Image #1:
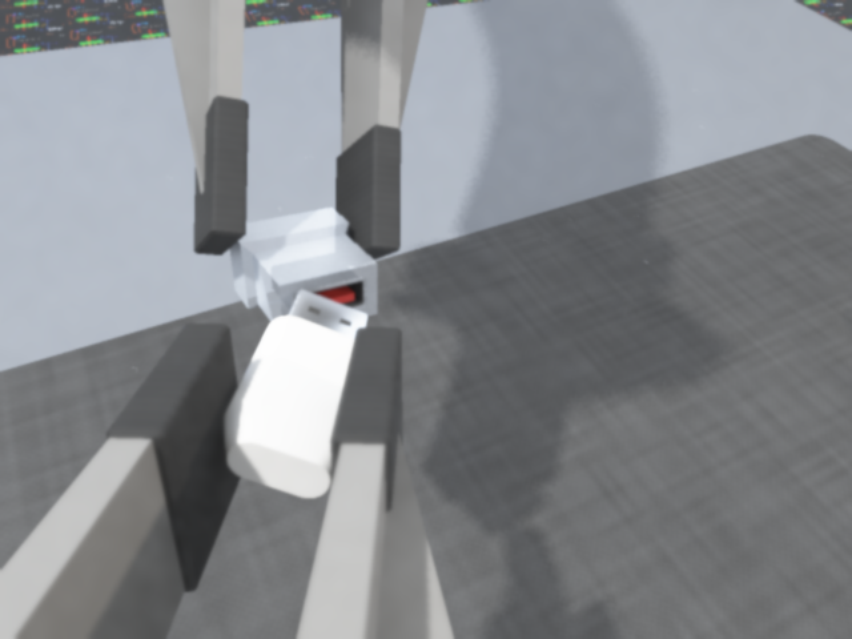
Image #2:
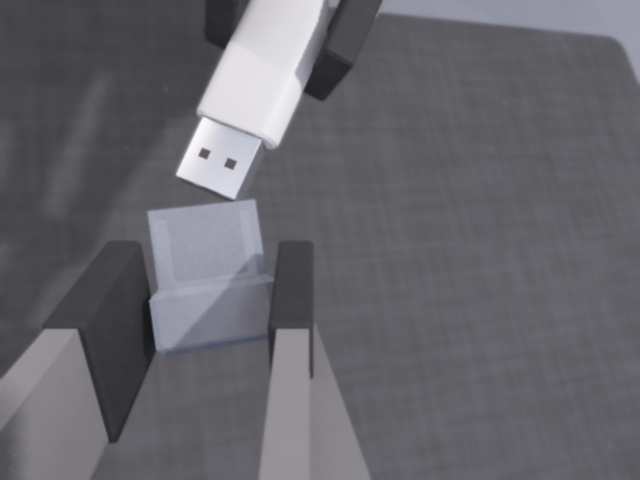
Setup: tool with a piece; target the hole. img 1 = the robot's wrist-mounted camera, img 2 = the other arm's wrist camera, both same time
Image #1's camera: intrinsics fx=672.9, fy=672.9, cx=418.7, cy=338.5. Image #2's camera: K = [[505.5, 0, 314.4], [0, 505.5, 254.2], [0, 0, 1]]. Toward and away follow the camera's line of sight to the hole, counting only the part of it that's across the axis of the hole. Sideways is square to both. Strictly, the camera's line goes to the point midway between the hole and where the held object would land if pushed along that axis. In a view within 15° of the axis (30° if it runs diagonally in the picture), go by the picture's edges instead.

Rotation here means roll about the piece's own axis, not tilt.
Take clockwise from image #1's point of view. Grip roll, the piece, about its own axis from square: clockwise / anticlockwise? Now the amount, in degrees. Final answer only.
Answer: 22° clockwise
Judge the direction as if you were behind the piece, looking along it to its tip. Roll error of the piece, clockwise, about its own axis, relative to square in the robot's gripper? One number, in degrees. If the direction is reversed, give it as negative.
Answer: 22
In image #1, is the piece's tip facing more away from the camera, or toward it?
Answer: Away
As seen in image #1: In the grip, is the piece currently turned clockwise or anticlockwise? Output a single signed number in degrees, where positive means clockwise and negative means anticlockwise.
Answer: 22
